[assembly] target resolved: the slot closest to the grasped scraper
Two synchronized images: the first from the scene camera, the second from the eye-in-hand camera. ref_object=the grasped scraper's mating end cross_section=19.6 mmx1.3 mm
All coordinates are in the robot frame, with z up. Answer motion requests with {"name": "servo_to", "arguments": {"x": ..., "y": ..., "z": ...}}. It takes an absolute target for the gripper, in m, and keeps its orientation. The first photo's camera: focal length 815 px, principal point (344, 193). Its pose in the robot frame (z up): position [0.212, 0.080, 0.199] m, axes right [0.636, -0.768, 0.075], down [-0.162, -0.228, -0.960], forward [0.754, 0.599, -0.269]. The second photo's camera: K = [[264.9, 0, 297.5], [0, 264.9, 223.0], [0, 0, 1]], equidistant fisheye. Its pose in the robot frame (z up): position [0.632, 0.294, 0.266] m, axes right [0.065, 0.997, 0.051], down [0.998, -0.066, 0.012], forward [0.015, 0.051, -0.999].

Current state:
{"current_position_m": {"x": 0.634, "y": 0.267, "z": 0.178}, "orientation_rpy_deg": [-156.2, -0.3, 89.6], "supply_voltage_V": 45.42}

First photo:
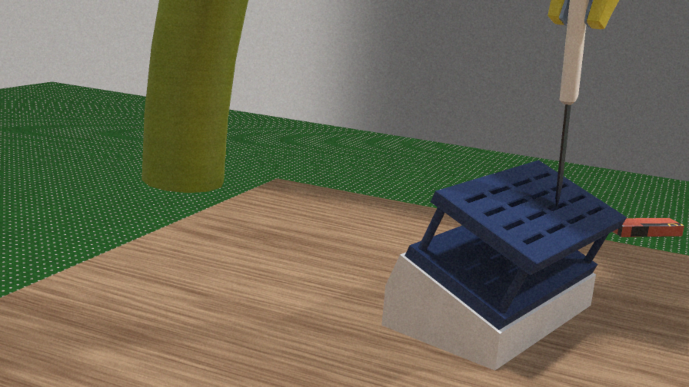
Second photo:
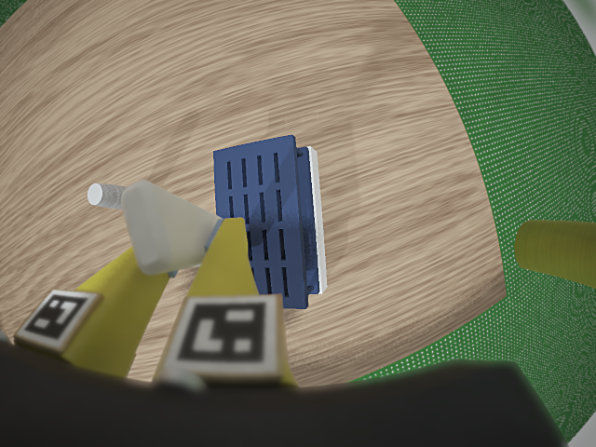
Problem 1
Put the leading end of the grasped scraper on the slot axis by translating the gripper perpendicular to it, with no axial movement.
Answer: {"name": "servo_to", "arguments": {"x": 0.636, "y": 0.267, "z": 0.178}}
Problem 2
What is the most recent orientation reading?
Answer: [-156.2, -0.3, 89.6]
